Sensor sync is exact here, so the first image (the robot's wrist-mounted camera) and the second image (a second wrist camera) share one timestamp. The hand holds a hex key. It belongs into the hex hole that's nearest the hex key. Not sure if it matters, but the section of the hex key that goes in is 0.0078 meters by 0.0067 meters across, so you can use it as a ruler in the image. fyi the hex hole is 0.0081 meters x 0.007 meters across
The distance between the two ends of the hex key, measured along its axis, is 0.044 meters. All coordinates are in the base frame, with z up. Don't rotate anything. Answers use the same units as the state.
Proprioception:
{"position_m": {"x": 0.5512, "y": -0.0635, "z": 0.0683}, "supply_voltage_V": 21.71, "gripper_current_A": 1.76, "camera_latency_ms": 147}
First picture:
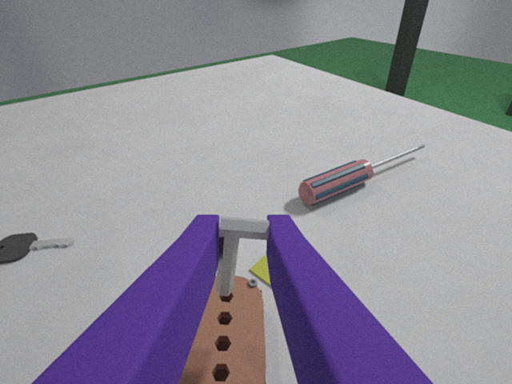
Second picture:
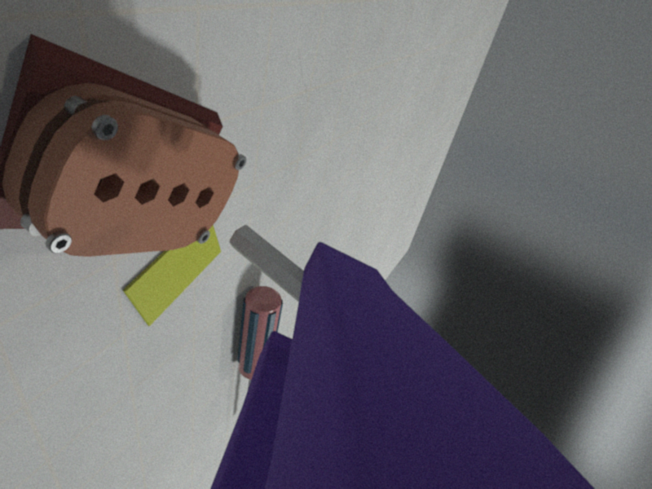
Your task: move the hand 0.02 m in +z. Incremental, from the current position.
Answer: {"x": 0.0000, "y": 0.0000, "z": 0.0200}

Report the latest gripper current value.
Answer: 1.76 A
